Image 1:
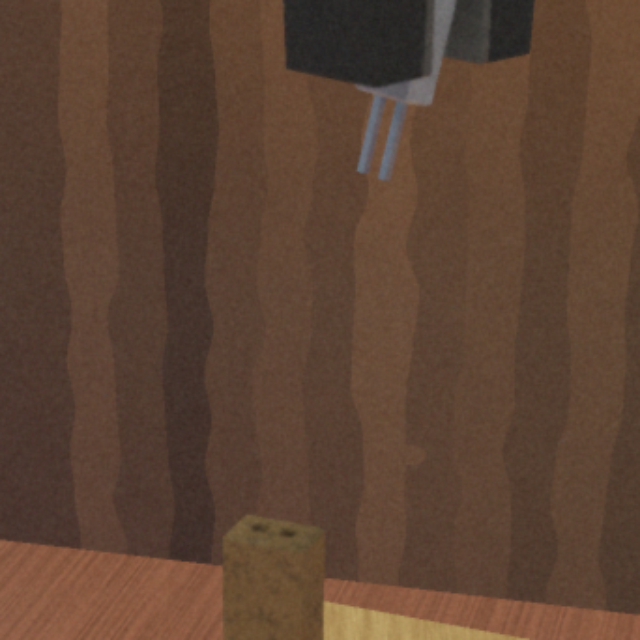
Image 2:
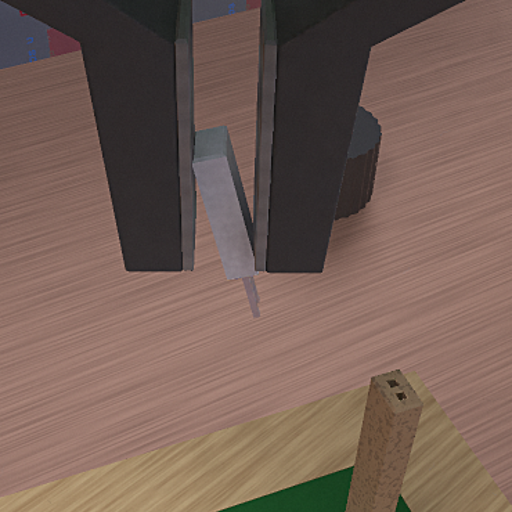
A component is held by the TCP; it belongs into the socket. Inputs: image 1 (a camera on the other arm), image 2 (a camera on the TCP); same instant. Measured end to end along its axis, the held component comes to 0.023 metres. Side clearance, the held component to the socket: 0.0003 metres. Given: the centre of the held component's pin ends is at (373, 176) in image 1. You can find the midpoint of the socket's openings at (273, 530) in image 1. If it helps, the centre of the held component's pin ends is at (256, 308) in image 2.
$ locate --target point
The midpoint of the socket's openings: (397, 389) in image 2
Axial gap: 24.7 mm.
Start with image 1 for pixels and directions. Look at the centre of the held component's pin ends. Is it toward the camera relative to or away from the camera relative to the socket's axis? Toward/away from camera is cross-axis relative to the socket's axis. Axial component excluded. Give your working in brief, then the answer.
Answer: Image 1: lower end at (373, 176), socket at (273, 530)
Image 2: lower end at (256, 308), socket at (397, 389)
Let g be the gap along the axis, d the offset away from image 1's camera, and s the offset to the right in image 1
s ≈ 8.1 mm
In image 1 it looks 31.4 mm out along the axis: 0.91 g + 0.42 d - 0.01 s = 31.4
In image 2 it looks 5.5 mm out along the axis: 0.67 g - 0.64 d + 0.38 s = 5.5
Solving: g = 24.5 mm, d = 21.9 mm
So: away
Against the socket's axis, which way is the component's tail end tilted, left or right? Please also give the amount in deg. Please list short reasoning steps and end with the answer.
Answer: Lower end at (373, 176)
10 mm back along its center line: (399, 64)
If it were straight, that would be at (375, 63)
The difference has a component of 24.3 px right
At about 11.52 px/mm, that's 24.3 / 11.52 = 2.1 mm
Its tail end leans asin(2.1 / 10) = 12° that way, so its lower end points left
So: 12° right
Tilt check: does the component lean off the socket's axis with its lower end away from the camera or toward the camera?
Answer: toward
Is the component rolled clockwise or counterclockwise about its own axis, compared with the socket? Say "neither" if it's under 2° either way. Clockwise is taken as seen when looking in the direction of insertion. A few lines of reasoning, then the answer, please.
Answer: Across its lower end, its midline runs from (359, 171) to (387, 180)
Matched to the socket, that would run from (356, 171) to (390, 180)
So it's rolled about 22° clockwise
So: clockwise
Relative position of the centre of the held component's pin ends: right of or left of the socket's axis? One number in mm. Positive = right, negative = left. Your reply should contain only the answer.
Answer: 8.1
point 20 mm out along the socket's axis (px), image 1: (274, 302)
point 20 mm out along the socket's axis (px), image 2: (420, 288)
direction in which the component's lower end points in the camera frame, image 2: [0.22, 0.72, 0.65]
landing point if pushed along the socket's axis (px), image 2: (250, 436)
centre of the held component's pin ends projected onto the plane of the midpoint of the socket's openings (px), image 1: (367, 434)
